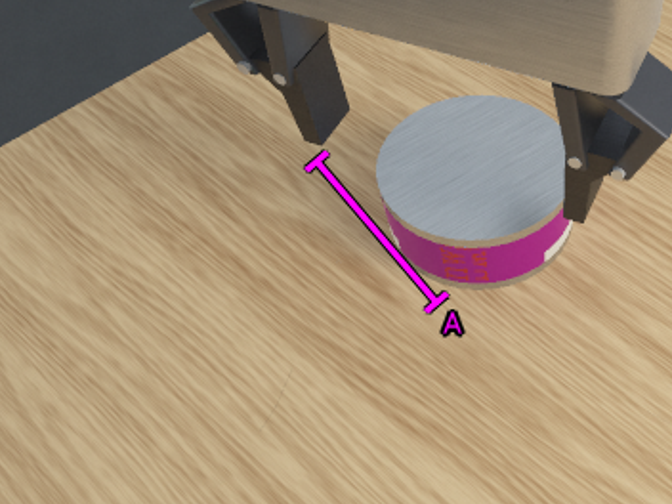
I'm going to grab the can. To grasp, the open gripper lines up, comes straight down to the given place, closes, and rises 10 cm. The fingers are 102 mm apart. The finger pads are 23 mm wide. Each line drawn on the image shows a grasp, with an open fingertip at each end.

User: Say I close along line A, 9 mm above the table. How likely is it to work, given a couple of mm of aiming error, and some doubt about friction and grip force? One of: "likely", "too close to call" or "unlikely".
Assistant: unlikely
